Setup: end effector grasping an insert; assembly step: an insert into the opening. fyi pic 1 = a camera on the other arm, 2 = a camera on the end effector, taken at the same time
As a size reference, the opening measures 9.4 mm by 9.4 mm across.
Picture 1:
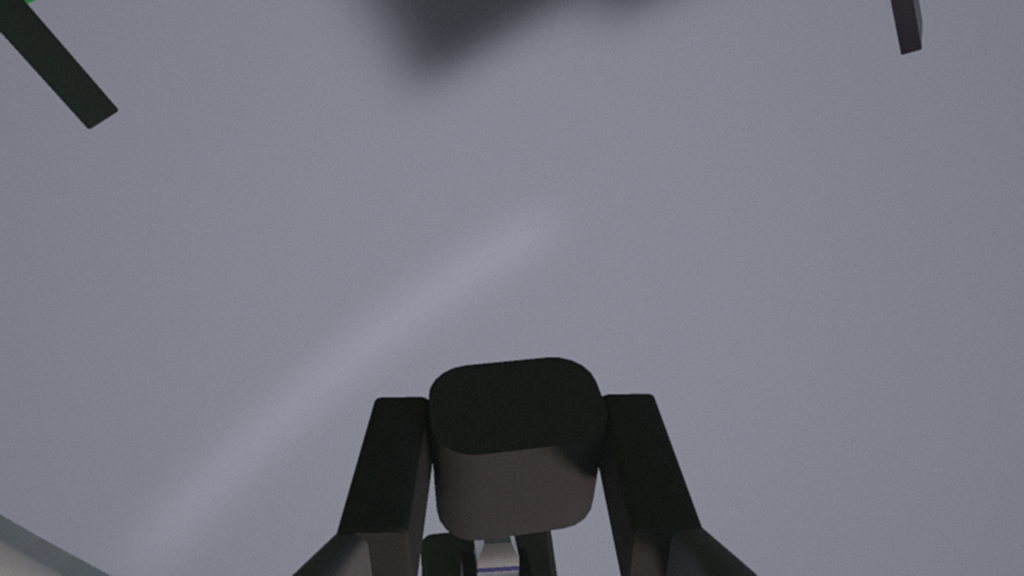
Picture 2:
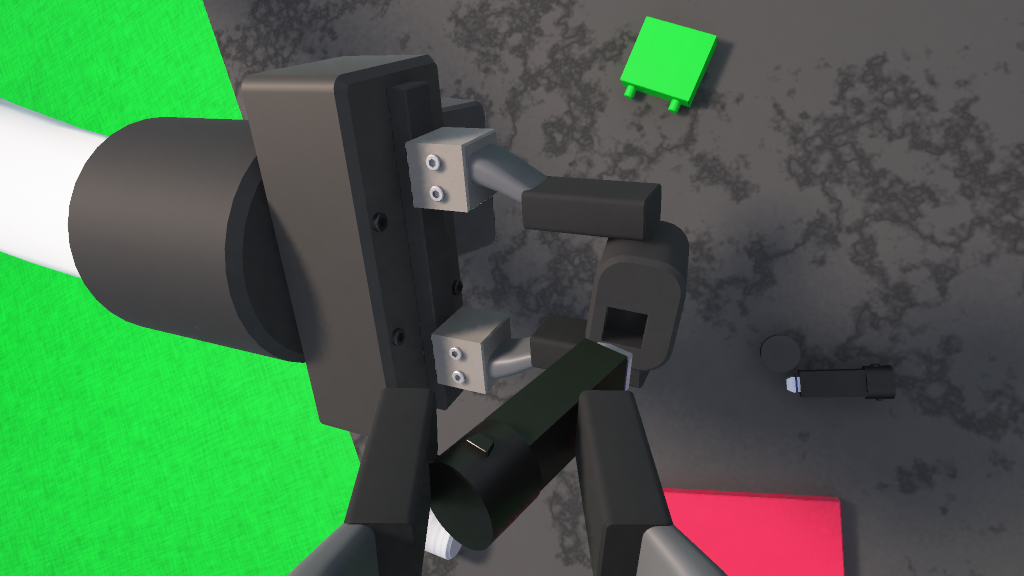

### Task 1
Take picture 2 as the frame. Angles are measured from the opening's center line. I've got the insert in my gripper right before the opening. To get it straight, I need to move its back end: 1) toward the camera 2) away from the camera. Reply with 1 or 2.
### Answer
1
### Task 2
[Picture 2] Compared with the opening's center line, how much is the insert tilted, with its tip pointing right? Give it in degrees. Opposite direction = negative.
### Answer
24
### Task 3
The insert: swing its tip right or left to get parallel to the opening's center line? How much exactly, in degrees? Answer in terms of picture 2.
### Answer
24° left
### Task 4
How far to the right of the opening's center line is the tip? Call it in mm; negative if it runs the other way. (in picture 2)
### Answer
0.6
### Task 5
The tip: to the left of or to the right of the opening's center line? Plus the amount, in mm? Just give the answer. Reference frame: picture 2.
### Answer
0.6 mm right
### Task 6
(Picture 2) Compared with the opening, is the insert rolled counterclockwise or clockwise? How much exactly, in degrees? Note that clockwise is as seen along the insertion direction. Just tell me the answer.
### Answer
3° counterclockwise
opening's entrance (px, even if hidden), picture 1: (497, 499)
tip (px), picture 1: (496, 535)
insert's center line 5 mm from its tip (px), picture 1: (496, 557)
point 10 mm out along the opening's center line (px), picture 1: (497, 529)
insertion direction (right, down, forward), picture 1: [0.03, -0.81, -0.59]
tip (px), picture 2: (620, 359)
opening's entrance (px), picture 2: (624, 328)
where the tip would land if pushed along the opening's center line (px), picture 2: (626, 328)
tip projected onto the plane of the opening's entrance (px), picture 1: (497, 496)
